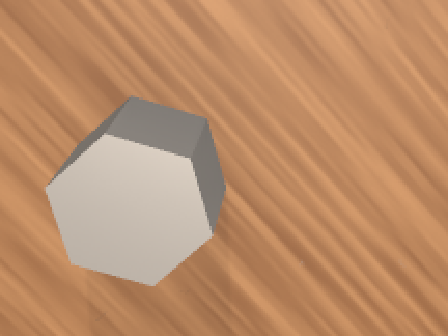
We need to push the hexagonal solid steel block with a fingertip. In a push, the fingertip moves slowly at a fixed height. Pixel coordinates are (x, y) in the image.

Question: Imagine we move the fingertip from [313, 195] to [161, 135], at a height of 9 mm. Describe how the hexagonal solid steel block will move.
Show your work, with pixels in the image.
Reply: In the image, it goes mostly left.
The center of mass is at [141, 188]. Projected to the push's height, it's at [146, 178].
The push's line passes above the center of mass.
Pushing left, above the center of mass, turns it counterclockwise.
Answer: It slides, and turns counterclockwise by about 25° (seen from above).
